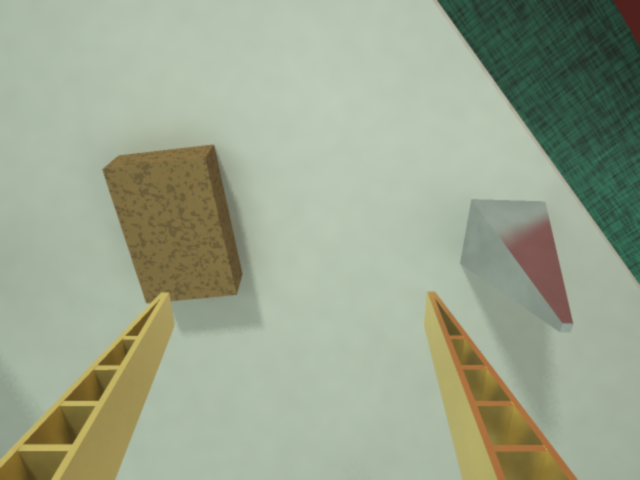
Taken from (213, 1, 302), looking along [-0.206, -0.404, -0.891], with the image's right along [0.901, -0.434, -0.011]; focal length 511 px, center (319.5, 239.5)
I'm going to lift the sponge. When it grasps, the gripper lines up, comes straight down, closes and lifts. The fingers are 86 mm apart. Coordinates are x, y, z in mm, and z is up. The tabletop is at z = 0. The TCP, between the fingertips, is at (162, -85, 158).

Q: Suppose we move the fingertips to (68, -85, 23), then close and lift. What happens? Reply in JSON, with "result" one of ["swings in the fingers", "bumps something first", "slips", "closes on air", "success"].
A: {"result": "success"}
